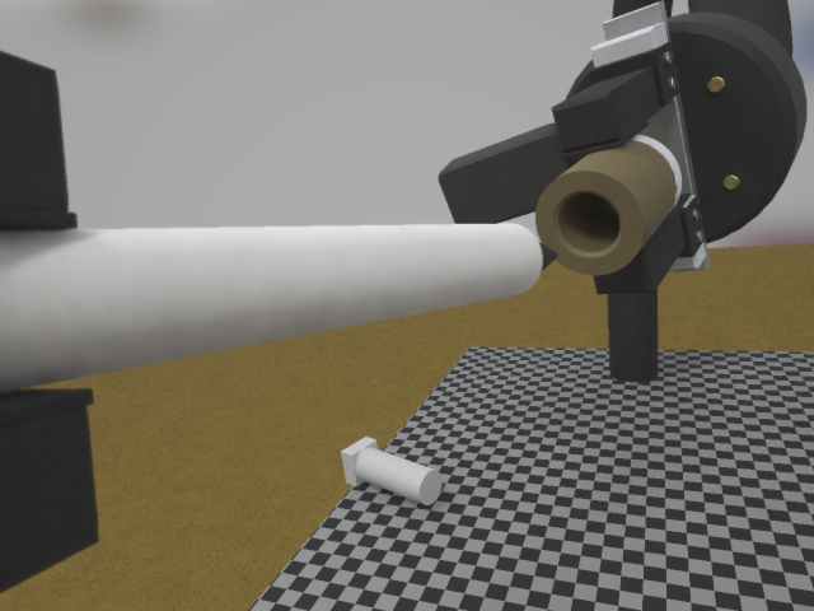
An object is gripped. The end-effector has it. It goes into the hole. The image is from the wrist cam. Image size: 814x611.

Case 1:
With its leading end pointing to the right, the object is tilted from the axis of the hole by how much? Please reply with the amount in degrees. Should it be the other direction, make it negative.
8
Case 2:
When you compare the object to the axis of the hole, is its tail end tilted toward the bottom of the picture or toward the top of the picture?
up
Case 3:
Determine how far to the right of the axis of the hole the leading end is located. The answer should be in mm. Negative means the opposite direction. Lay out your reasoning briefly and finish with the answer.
Leading end at [554, 255], hole at [586, 225]
Gap along the axis ≈ 21.5 mm
Pushed straight in, it lands at [587, 223]
Its miss has a component of 0.2 px to the right
Scale that way ≈ 3.65 px/mm
Offset = 0.2 / 3.65 = 0.1 mm
So: 0.1
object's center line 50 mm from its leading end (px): [427, 268]
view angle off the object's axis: 27 deg
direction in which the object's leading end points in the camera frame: [0.66, -0.11, 0.74]
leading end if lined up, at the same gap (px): [554, 256]
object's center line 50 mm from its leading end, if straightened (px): [446, 360]
